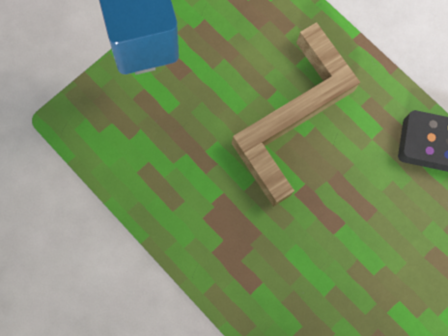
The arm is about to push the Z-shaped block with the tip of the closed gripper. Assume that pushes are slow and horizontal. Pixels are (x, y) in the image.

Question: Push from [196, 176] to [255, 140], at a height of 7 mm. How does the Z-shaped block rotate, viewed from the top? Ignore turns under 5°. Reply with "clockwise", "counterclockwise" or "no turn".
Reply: no turn
